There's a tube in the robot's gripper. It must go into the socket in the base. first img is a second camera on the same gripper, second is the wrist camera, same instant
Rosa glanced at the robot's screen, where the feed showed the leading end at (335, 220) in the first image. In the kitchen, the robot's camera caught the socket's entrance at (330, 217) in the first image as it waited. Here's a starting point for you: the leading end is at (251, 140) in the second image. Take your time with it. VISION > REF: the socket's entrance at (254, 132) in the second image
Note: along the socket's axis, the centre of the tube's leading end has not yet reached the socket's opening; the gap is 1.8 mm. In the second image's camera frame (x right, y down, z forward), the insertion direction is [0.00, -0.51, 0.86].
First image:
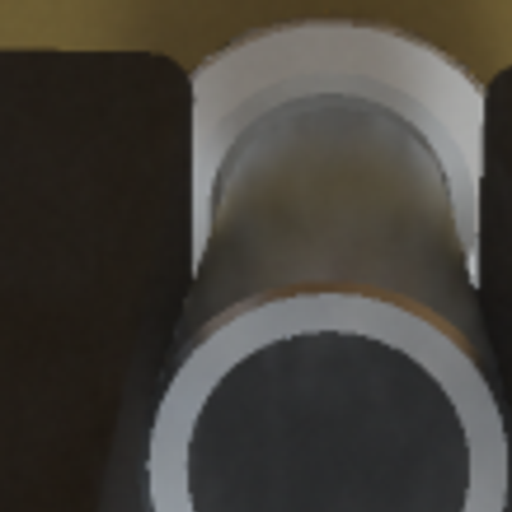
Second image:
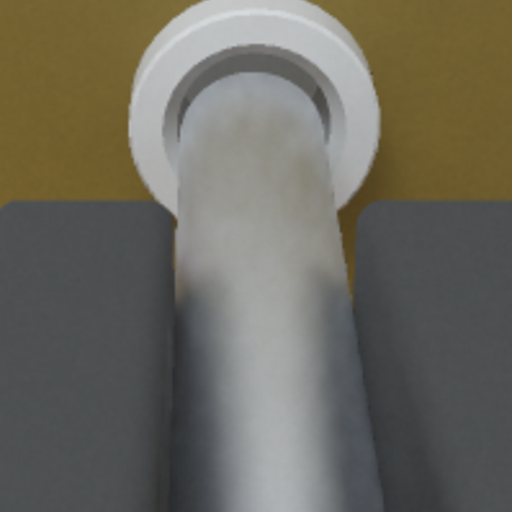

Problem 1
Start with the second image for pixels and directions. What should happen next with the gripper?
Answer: It's lined up and straight, so push it straight in.

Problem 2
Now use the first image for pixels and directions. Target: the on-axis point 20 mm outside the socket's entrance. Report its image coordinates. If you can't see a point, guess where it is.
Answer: (328, 263)

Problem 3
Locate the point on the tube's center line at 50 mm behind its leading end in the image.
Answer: (331, 366)

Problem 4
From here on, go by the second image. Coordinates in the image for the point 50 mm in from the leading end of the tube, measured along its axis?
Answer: (270, 433)

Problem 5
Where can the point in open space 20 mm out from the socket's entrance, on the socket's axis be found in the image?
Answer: (260, 225)

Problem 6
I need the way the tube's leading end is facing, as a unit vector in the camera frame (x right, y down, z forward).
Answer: [0.00, -0.51, 0.86]

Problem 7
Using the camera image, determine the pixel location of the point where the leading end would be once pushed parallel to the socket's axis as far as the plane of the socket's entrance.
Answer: (251, 132)

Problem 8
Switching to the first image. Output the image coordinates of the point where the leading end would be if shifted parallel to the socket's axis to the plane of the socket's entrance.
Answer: (335, 216)
